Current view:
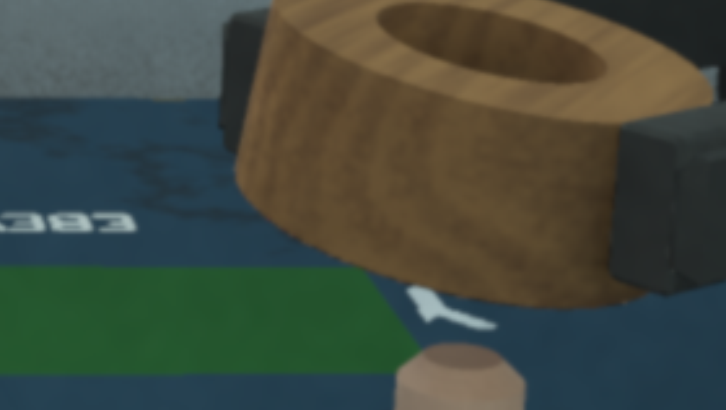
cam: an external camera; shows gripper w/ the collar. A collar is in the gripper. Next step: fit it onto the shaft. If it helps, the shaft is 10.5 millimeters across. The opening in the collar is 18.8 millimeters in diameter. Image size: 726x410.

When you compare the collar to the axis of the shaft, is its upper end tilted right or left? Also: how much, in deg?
9° right
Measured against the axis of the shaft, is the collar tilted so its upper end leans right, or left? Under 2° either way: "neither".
right
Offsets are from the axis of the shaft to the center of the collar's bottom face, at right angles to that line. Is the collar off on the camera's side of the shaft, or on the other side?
the camera's side
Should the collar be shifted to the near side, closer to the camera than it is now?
No
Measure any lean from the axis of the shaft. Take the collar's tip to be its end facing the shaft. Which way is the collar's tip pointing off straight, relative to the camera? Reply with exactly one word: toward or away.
away
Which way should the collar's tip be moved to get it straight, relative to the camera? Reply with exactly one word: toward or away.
toward
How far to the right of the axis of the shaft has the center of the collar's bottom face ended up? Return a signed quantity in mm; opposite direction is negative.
-2.0
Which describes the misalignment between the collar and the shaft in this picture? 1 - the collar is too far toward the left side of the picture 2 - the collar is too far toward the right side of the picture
1
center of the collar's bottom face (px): (447, 218)
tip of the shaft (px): (462, 356)
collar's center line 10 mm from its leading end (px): (475, 105)
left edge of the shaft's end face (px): (423, 353)
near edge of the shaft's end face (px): (461, 369)
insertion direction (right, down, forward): [-0.02, 0.97, 0.22]
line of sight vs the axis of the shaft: 71°
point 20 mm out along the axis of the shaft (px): (478, 123)
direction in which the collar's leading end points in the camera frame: [-0.17, 0.94, 0.29]
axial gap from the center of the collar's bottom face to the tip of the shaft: 12.1 mm
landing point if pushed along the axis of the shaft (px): (438, 358)
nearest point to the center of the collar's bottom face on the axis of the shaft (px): (472, 216)
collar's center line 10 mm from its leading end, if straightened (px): (455, 100)
